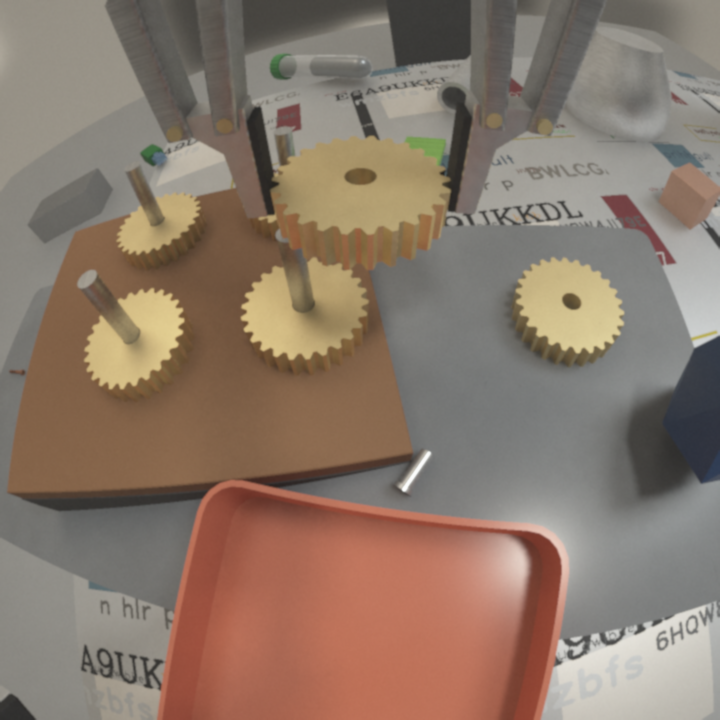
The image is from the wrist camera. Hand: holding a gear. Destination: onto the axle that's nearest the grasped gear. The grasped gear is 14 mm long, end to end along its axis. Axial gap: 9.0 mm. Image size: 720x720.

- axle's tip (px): (288, 233)
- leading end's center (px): (361, 210)
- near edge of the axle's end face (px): (289, 242)
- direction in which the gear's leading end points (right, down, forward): [0.02, 0.50, 0.87]
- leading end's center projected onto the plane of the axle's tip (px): (361, 230)
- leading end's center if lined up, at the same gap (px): (284, 213)
